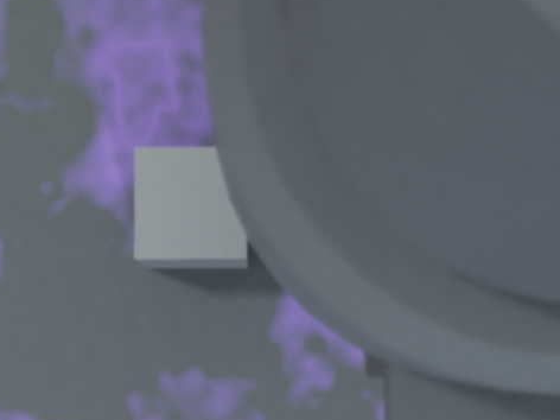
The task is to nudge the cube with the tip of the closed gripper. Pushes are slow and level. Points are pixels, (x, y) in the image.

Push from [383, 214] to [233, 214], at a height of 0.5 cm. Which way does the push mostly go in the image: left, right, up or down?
left

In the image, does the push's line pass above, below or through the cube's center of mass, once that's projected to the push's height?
Through it

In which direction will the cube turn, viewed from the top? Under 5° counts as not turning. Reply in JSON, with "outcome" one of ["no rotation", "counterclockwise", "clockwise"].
{"outcome": "no rotation"}
